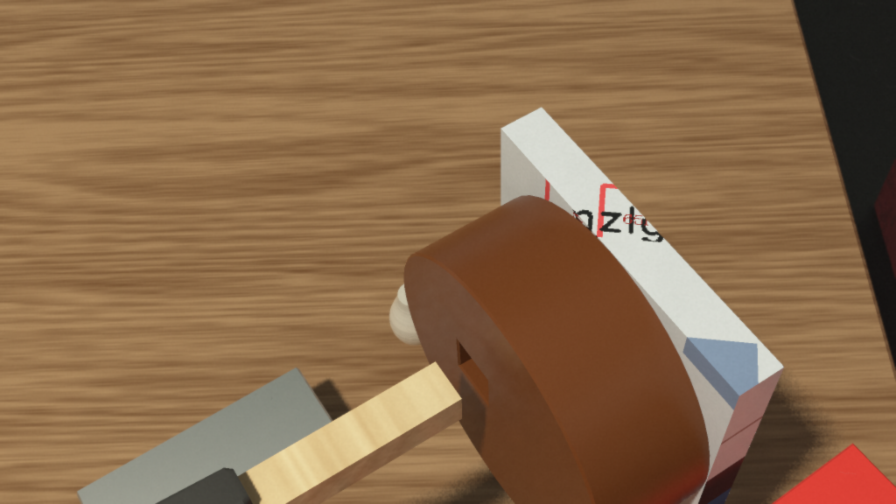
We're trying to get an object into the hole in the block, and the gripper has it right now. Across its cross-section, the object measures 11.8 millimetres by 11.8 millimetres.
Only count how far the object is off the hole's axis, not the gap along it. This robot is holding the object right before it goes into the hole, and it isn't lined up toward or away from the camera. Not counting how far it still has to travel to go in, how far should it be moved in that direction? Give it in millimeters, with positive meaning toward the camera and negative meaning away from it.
-4.0 mm
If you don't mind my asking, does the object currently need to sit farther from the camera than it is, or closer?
farther
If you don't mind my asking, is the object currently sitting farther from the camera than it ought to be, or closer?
closer
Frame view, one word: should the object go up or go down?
up
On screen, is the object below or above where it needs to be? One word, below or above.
below
